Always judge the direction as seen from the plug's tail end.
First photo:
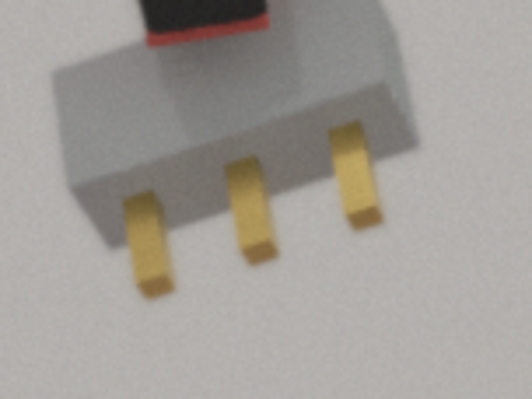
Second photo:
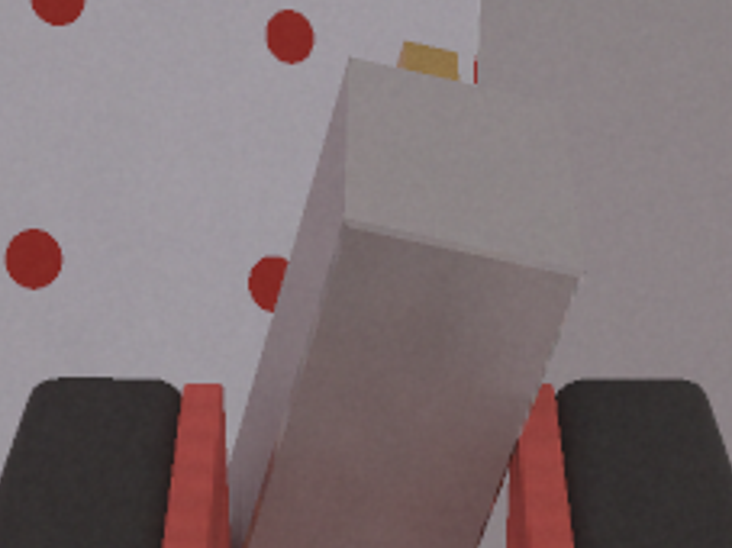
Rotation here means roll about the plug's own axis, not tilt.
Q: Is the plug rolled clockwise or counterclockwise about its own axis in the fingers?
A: clockwise

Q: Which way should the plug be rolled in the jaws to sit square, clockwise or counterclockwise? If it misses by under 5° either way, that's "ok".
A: counterclockwise
